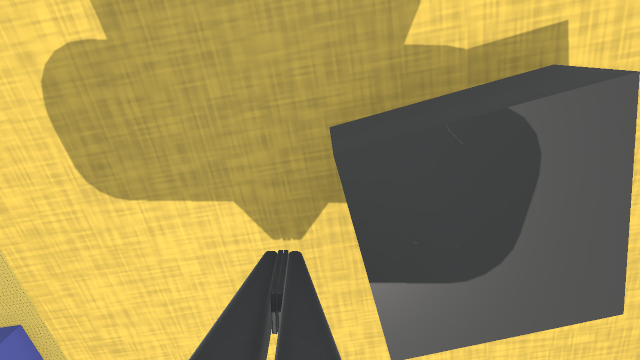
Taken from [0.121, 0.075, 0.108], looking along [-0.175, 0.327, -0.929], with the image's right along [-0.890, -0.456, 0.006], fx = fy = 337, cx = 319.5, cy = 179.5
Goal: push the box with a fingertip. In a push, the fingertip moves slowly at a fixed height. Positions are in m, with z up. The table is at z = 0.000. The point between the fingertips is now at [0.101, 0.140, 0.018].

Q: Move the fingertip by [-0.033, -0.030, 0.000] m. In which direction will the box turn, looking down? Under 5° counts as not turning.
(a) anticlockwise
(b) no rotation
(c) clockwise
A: b
